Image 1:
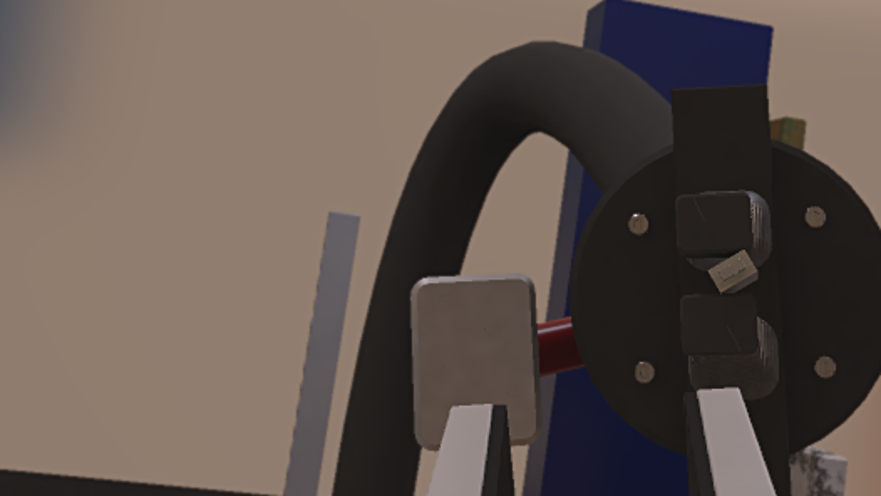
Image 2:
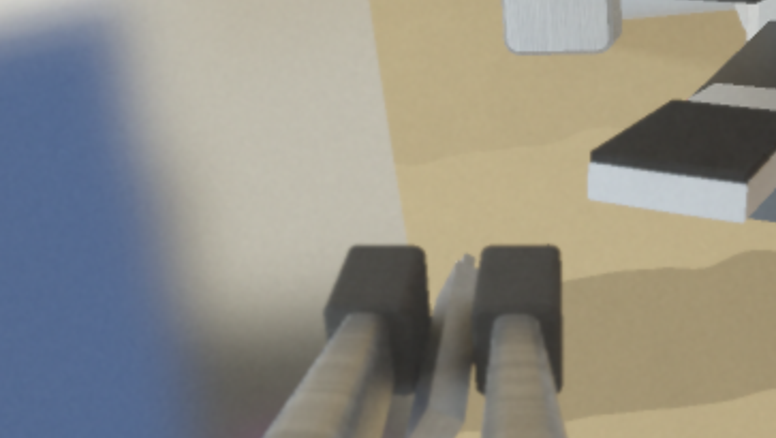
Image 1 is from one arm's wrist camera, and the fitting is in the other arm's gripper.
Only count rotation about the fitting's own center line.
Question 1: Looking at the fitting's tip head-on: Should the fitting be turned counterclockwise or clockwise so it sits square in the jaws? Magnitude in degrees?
28° clockwise

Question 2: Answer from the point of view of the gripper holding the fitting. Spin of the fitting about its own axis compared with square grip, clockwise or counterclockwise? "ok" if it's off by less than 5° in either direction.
clockwise
